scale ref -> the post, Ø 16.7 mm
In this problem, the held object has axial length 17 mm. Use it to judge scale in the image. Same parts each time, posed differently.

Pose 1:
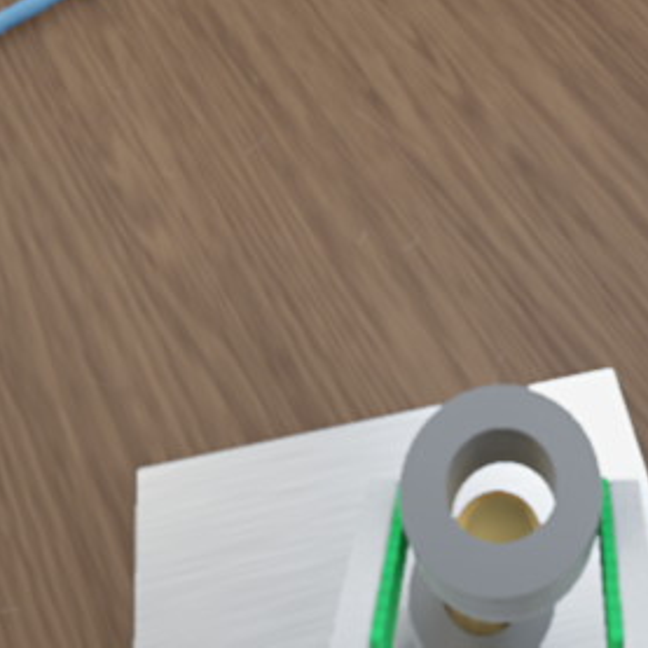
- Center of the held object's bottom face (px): [504, 516]

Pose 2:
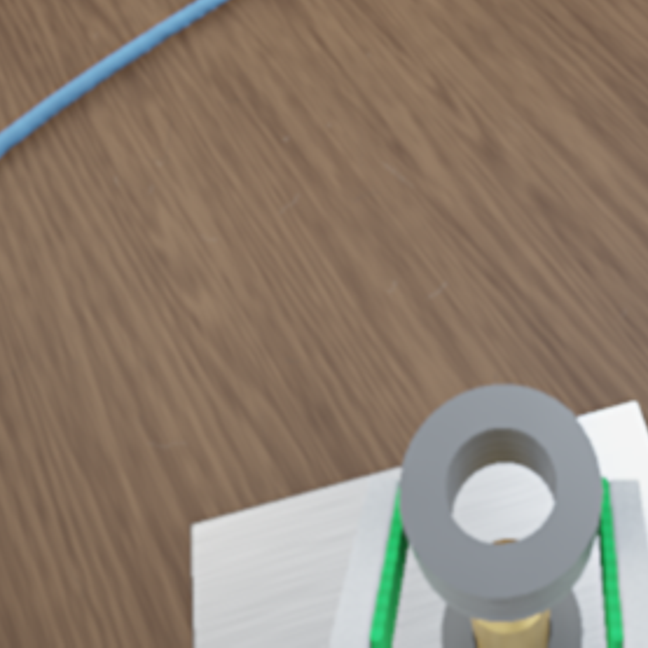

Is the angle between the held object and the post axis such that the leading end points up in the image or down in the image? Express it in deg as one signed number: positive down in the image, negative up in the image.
0

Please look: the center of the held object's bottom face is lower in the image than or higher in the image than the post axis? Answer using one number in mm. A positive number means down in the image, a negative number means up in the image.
-4
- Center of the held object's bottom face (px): [504, 516]

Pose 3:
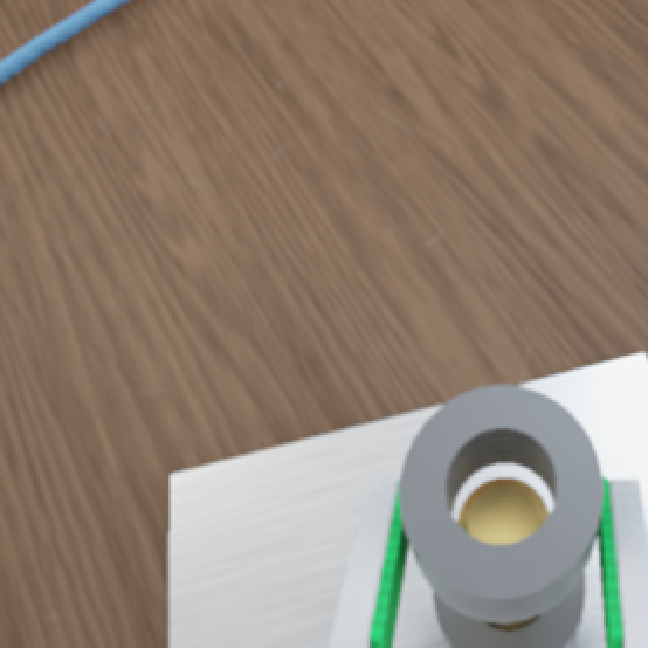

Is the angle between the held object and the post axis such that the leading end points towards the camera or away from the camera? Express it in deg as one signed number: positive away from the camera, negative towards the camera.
0

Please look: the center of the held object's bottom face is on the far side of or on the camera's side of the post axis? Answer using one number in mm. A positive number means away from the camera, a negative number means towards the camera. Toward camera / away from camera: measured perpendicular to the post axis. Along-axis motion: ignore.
0
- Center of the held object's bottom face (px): [503, 516]

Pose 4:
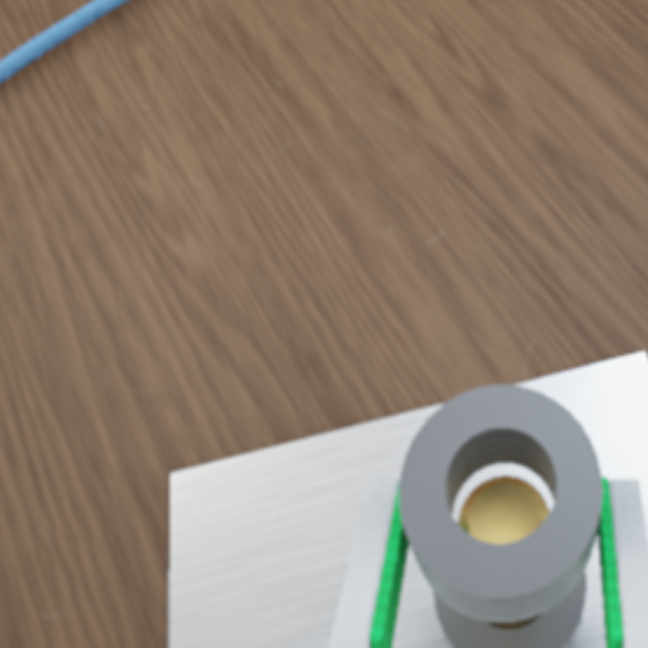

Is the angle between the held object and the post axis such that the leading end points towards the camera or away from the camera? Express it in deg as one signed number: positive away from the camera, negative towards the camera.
0

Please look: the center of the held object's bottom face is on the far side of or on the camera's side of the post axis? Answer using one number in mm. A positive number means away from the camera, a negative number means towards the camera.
0
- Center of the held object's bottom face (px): [504, 516]

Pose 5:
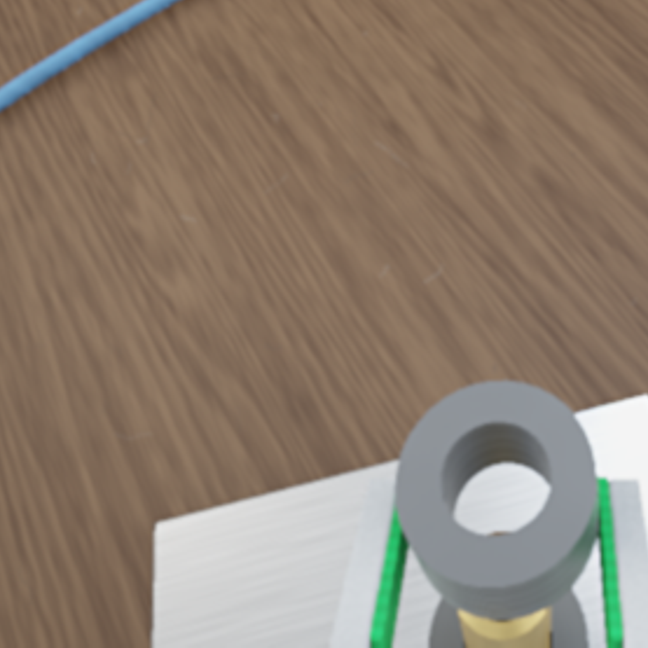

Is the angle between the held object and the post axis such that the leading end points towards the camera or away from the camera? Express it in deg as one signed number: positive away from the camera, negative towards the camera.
-2

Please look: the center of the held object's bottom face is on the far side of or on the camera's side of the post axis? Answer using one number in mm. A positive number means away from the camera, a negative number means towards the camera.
10
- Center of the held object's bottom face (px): [505, 515]

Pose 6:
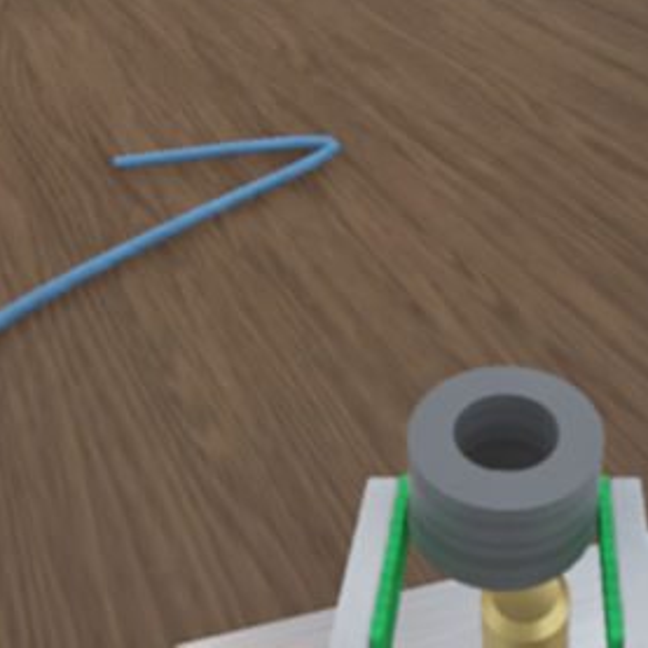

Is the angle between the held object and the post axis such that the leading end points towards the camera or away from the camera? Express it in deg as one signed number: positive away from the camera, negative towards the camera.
-4

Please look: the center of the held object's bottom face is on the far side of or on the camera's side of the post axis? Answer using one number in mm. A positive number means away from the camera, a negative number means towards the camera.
0
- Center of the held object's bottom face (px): [503, 509]

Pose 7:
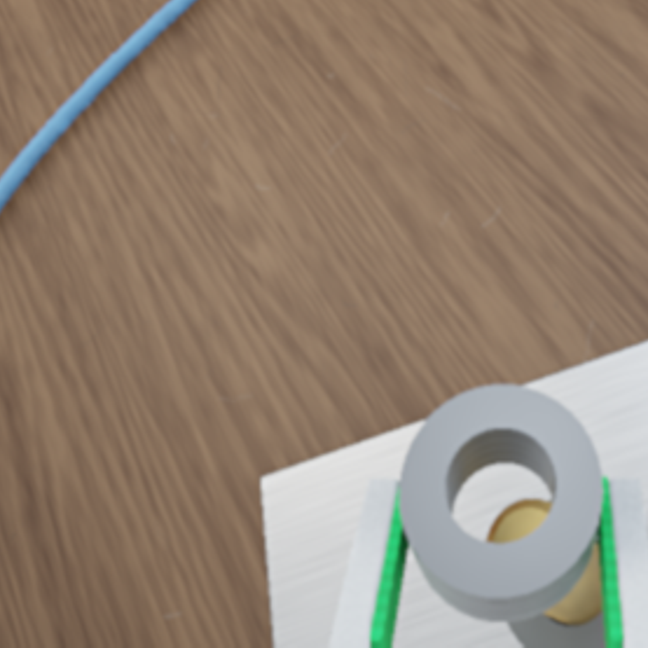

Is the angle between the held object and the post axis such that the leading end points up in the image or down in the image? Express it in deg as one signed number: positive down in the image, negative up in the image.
7

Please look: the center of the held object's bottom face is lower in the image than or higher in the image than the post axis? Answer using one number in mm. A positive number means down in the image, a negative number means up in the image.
-4
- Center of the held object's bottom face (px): [504, 516]

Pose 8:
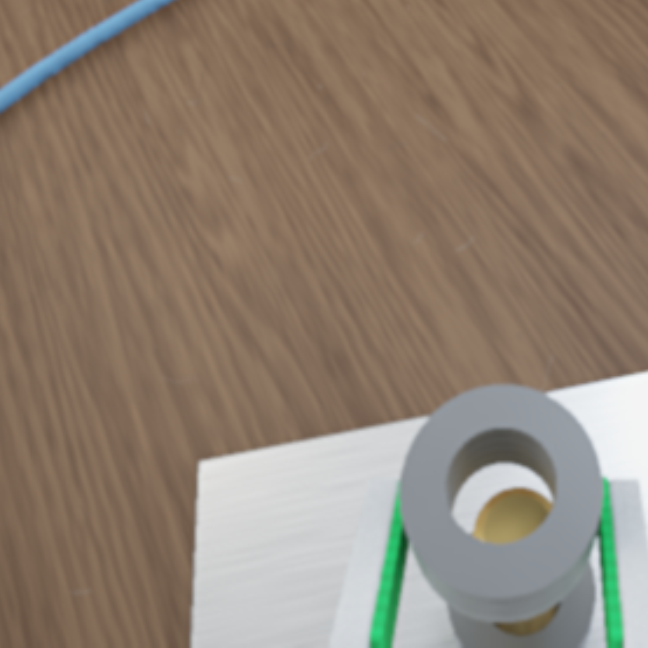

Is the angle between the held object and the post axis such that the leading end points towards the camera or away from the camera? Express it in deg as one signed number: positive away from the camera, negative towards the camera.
0
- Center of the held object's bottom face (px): [503, 516]
